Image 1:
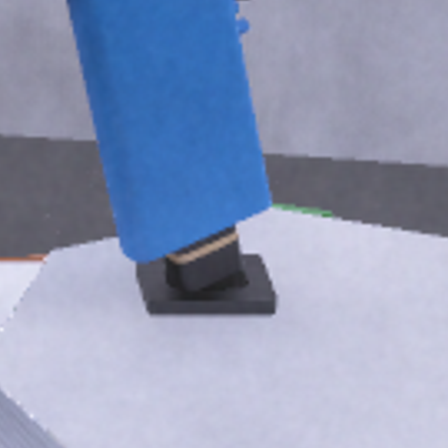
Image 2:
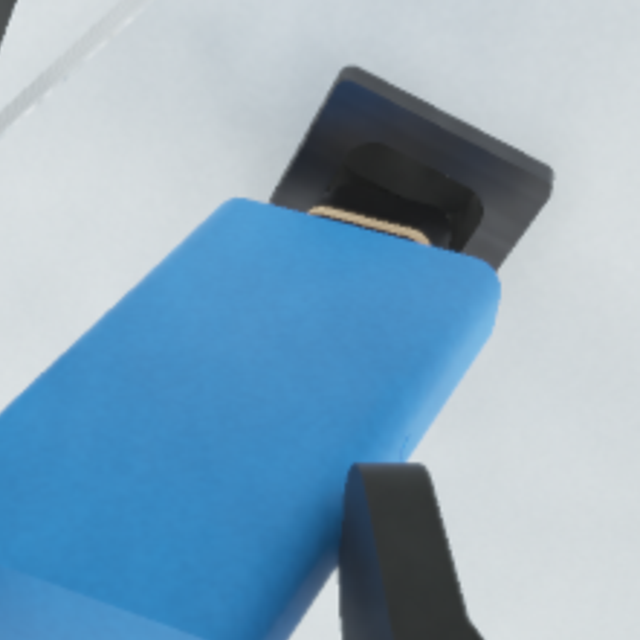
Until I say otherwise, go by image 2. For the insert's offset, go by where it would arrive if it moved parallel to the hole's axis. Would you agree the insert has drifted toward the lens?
No
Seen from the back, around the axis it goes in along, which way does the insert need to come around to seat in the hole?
Clockwise
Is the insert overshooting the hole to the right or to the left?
left
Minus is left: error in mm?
-1.0 mm
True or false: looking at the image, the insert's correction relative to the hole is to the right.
True
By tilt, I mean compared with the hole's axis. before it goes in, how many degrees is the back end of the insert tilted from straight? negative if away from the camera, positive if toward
+5°
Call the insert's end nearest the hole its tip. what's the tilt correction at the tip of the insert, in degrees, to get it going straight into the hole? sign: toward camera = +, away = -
+5°
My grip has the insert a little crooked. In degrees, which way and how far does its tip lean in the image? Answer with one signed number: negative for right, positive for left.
-13°
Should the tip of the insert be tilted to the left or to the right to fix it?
The tip should be tilted to the left.
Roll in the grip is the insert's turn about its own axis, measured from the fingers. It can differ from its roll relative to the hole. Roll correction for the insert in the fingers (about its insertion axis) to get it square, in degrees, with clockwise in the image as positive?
-2°
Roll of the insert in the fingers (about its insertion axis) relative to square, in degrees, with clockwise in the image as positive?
2°
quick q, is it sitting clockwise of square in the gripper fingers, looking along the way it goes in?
yes
